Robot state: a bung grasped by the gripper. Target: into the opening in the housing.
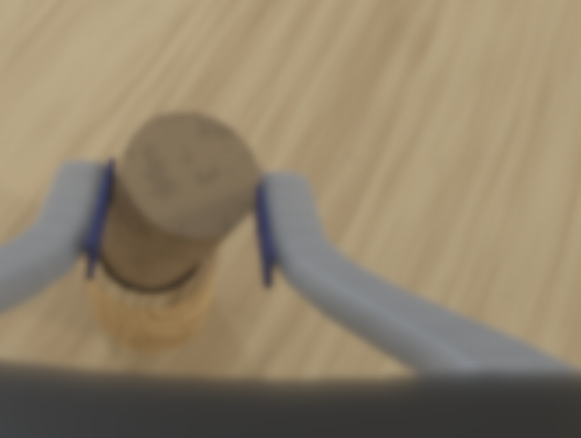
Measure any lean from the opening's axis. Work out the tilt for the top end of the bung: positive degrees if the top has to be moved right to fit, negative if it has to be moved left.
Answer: -13°
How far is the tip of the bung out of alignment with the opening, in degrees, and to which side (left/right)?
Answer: 13 degrees, left
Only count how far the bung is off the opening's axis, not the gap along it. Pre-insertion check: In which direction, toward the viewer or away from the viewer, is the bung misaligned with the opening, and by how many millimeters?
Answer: Toward the viewer, 3 mm
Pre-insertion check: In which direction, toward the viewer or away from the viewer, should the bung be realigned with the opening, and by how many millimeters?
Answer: Away from the viewer, 3 mm
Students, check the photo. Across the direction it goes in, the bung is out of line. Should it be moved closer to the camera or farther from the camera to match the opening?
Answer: Farther
